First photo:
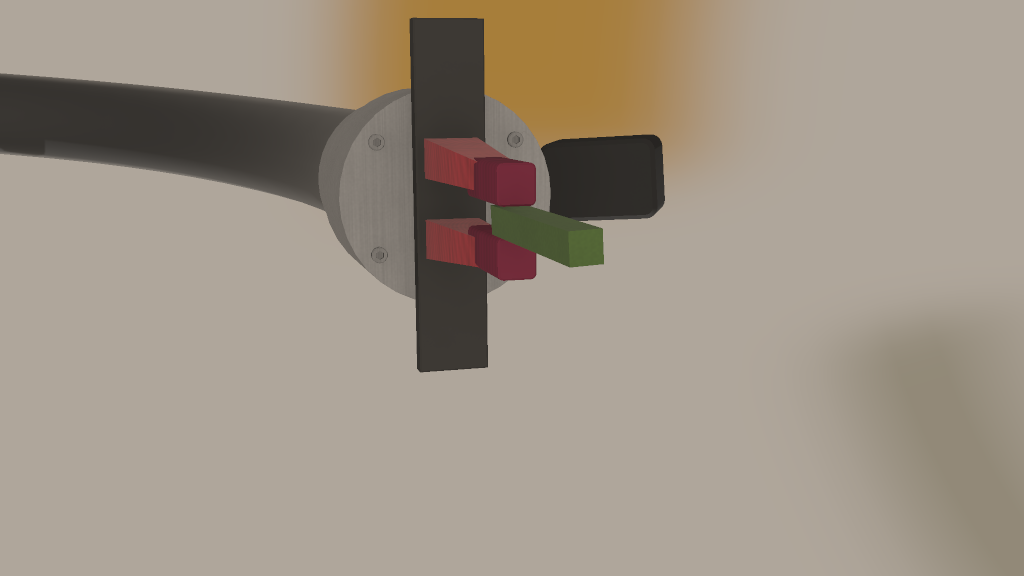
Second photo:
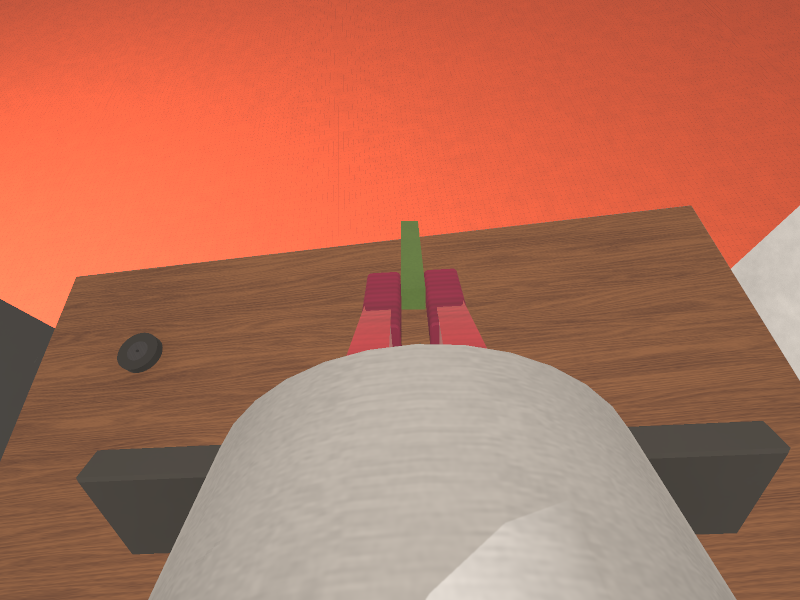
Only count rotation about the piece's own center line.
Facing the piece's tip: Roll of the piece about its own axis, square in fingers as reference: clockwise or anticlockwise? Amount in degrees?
anticlockwise, 3 degrees
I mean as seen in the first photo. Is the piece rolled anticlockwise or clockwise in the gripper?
anticlockwise
